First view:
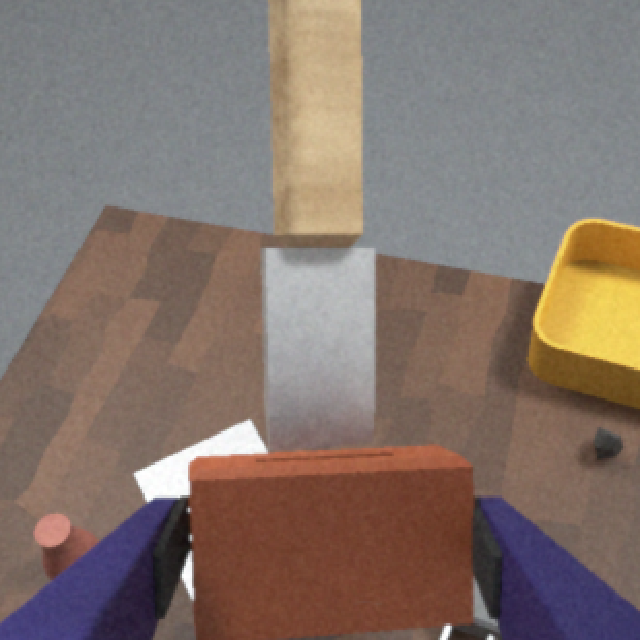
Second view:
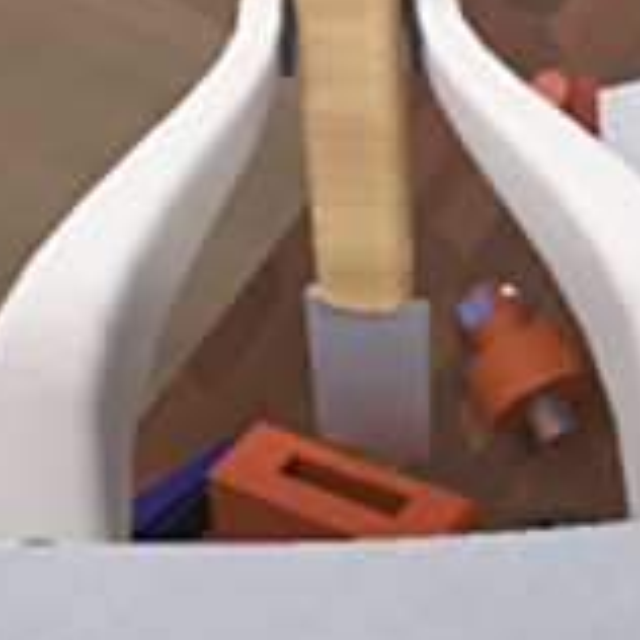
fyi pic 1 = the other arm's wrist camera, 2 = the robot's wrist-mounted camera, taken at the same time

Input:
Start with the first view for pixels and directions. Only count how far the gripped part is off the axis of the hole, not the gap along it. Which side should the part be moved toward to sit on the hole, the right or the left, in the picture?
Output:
right
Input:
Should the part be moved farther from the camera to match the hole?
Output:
No
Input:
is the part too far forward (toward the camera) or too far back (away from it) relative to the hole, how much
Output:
too far back, 10 mm
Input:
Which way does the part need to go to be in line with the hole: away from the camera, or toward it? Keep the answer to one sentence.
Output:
It needs to go toward the camera.
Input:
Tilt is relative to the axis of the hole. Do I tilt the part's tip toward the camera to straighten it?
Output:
Yes.
